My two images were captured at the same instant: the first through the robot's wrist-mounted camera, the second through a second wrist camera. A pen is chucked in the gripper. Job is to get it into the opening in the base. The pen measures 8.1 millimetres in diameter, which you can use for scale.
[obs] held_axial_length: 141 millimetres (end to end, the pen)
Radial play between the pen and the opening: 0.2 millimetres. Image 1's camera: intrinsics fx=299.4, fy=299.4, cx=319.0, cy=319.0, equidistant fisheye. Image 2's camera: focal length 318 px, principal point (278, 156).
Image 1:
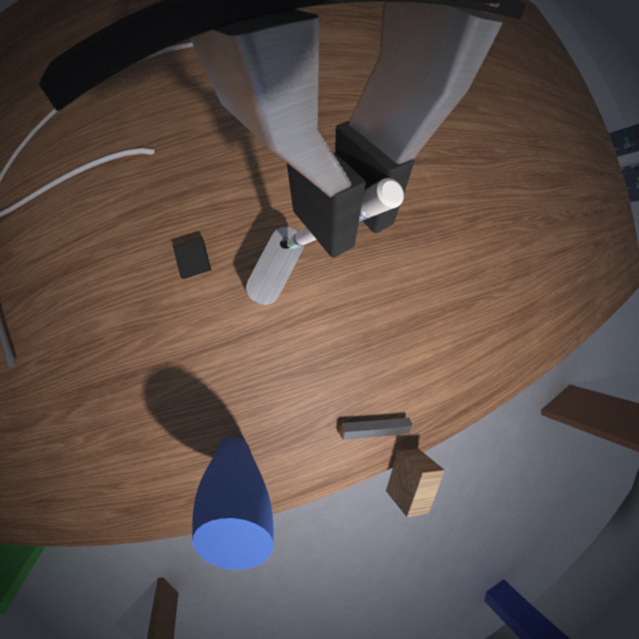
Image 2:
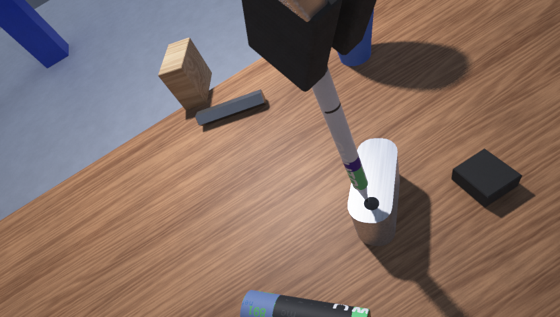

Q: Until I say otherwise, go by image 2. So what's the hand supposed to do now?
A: Tilt the pen's top 4 deg right and 3 deg closer to the camera, pivoting on its bottom. Shift the pen 2.0 mm right and 1.5 mm closer to the camera. Then guide it straight in.
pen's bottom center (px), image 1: (288, 245)
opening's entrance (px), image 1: (285, 243)
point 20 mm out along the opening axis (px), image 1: (289, 237)
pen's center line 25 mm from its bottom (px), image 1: (295, 241)
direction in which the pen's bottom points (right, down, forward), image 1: [-0.29, -0.13, 0.95]
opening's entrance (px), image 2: (371, 203)
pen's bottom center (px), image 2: (367, 201)
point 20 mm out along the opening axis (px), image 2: (367, 185)
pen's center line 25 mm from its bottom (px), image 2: (357, 176)
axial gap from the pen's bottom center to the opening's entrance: 0.2 mm
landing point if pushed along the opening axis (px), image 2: (367, 201)
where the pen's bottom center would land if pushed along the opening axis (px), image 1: (288, 245)
